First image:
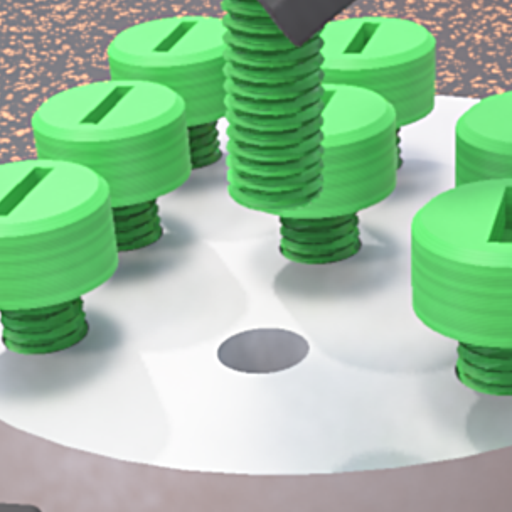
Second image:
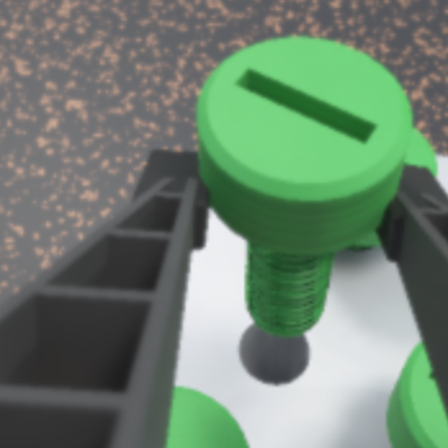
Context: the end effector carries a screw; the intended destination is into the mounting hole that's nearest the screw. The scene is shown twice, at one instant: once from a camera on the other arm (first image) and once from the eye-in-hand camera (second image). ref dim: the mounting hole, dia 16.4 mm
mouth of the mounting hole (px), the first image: (262, 350)
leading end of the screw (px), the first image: (275, 192)
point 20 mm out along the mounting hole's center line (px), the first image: (255, 246)
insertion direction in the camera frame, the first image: [0.10, 0.84, 0.54]
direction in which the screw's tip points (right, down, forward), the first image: [0.05, 0.82, 0.57]
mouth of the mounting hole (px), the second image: (274, 350)
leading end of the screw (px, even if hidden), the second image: (284, 301)
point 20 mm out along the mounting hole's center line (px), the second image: (282, 306)
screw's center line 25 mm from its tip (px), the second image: (291, 232)
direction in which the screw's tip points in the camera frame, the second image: [0.01, 0.66, 0.75]
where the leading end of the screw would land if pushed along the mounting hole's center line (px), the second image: (272, 367)
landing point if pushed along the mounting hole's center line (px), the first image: (285, 347)
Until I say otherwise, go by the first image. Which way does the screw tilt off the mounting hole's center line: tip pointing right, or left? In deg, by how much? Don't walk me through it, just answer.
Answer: left, 3 degrees
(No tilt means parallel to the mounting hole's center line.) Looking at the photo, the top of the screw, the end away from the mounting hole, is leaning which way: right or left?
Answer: right
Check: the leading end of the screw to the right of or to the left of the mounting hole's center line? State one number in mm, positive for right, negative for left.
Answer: +4.0
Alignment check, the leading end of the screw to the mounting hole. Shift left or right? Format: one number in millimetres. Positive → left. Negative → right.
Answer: +4.0
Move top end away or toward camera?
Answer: away
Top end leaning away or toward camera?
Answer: toward
